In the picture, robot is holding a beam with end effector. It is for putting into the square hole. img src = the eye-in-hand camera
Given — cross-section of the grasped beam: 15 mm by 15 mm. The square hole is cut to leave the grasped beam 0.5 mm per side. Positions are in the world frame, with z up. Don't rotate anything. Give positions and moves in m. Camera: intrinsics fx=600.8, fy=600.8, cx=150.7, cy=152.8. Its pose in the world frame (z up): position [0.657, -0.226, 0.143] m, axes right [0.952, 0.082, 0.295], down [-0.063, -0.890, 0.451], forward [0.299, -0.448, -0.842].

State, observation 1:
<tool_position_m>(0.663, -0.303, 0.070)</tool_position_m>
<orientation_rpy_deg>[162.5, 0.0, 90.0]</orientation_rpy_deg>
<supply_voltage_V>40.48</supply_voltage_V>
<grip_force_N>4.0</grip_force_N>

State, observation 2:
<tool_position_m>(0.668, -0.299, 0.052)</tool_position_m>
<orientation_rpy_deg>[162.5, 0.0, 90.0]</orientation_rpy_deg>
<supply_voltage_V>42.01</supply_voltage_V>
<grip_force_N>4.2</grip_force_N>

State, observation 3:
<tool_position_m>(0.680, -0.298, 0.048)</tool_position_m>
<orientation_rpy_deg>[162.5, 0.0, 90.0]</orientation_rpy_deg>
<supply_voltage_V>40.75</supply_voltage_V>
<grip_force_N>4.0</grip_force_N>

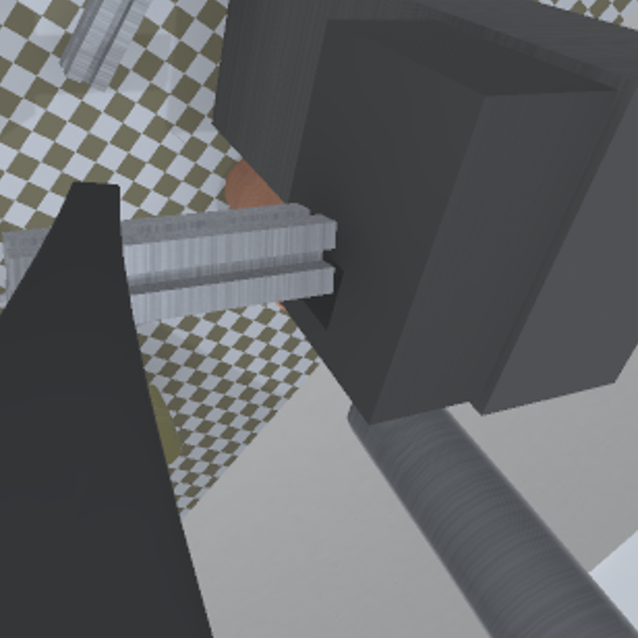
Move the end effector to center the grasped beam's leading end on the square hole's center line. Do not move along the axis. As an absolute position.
(0.680, -0.307, 0.048)
